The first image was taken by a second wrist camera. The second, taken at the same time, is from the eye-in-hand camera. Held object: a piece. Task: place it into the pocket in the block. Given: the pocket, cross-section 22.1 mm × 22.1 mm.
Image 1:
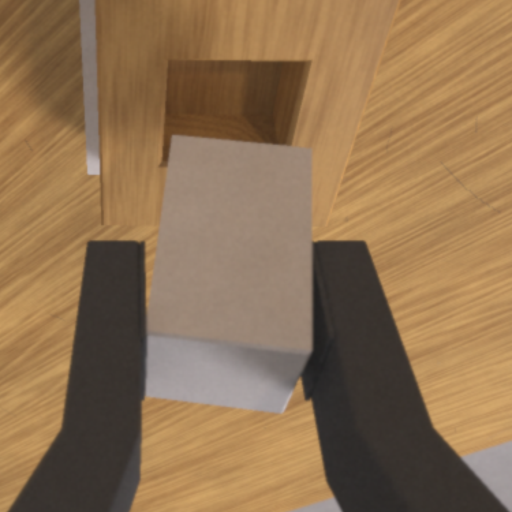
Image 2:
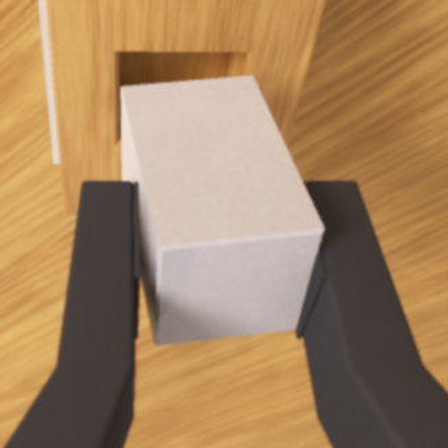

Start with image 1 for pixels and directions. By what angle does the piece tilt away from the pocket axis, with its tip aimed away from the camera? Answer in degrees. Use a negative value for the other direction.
-5

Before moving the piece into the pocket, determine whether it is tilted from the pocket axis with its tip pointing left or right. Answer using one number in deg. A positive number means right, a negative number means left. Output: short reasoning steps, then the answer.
Tip at (233, 183)
30 mm back along its center line: (221, 345)
If it were straight, that would be at (253, 335)
The difference has a component of 33.4 px left
At about 7.15 px/mm, that's 33.4 / 7.15 = 4.7 mm
Its back end leans asin(4.7 / 30) = 9° that way, so its tip points right
=> 9

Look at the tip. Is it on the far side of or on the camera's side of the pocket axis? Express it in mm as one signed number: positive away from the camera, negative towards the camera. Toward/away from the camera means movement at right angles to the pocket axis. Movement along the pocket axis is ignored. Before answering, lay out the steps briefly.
Image 1: tip at (233, 183), pocket at (229, 117)
Image 2: tip at (183, 131), pocket at (179, 102)
Let g be the gap along the axis, d the offset away from image 1's camera, and s the offset to the right in image 1
s ≈ -0.7 mm
In image 1 it looks 10.7 mm out along the axis: 0.65 g + 0.76 d = 10.7
In image 2 it looks 5.0 mm out along the axis: 0.69 g - 0.73 d + 0.07 s = 5.0
Solving: g = 11.7 mm, d = 4.1 mm
=> 4.1

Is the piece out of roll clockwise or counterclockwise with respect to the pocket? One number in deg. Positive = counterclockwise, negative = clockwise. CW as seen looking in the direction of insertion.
1
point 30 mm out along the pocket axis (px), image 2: (188, 233)
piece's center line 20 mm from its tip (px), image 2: (209, 215)
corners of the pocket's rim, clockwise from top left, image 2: (119, 54), (247, 55), (231, 144), (118, 143)
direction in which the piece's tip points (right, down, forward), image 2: [-0.14, -0.68, 0.72]
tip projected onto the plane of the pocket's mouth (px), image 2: (179, 85)
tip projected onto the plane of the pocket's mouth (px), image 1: (227, 135)
